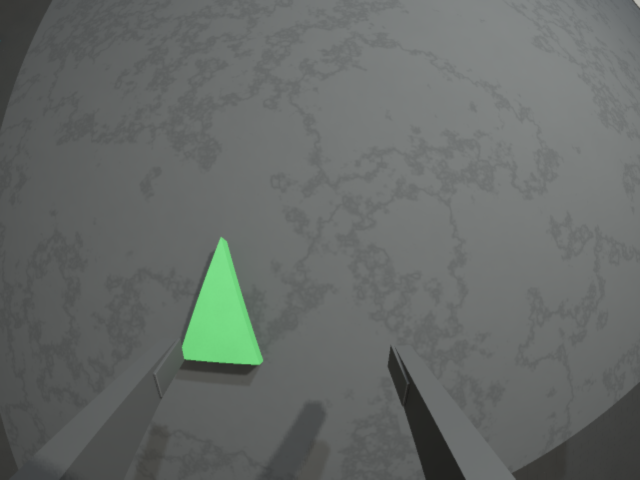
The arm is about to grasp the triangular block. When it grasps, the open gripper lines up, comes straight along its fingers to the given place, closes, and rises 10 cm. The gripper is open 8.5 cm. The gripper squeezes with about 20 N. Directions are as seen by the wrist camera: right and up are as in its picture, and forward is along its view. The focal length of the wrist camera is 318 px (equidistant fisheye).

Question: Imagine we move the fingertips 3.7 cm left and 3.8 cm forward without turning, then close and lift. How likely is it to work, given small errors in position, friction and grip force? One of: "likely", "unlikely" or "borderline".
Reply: likely

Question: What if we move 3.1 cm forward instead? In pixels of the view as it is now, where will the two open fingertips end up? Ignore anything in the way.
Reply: (207, 329) and (375, 333)

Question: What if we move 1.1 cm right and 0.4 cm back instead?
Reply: (204, 354) and (417, 357)
